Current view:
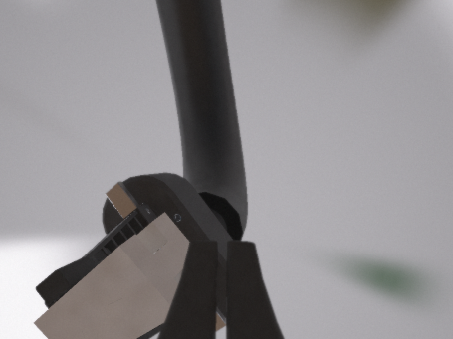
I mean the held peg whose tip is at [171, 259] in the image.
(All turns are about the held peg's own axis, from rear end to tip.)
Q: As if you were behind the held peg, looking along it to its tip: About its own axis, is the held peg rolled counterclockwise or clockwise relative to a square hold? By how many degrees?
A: 4.2° clockwise
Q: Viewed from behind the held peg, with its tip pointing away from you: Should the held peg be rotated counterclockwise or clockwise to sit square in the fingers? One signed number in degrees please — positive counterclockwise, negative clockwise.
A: 4.2
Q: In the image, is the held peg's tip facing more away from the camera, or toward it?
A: toward
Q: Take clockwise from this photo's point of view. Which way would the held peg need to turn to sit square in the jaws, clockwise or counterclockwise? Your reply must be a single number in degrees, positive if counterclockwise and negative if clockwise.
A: -4.2
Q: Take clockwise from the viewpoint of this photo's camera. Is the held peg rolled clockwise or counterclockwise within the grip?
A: counterclockwise
